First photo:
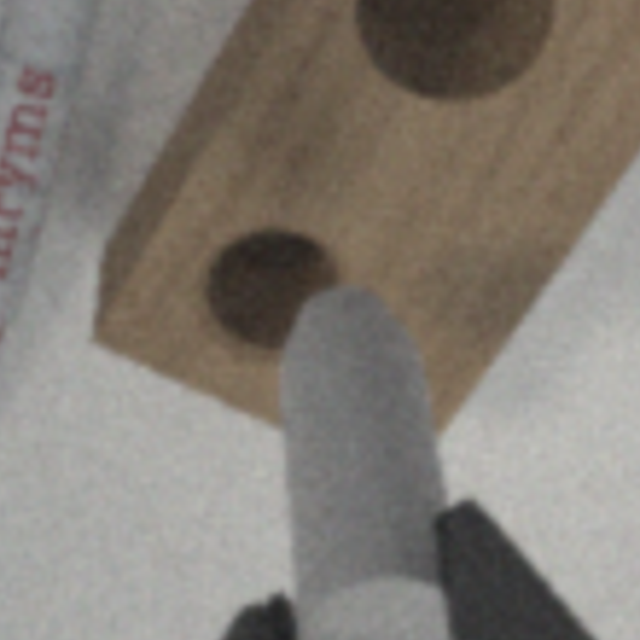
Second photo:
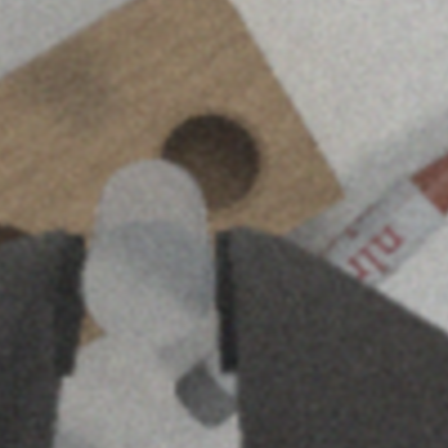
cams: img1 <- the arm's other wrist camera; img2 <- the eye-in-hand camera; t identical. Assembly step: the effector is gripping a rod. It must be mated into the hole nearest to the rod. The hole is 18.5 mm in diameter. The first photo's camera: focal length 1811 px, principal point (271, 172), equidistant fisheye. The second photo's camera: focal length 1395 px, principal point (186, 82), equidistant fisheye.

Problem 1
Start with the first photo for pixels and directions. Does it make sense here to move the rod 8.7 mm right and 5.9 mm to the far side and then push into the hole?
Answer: Not yet. That move goes the wrong way. Swing the rod's back end 2.7° to the near side, pivoting on its tip. Move the rod 8.7 mm left and 5.9 mm to the far side. Then push it straight in.
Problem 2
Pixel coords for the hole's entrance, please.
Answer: (274, 295)
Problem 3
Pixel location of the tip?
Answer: (344, 327)
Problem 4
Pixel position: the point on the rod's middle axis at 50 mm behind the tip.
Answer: (378, 589)
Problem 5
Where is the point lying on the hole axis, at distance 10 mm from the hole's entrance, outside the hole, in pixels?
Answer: (276, 332)
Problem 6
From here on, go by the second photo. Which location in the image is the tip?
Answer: (151, 199)
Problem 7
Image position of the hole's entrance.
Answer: (210, 164)
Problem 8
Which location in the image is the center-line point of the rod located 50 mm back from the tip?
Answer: (150, 268)
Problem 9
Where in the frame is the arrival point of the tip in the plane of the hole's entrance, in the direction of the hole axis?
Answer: (154, 174)
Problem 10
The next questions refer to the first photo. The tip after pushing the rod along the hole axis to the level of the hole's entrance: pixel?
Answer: (334, 250)
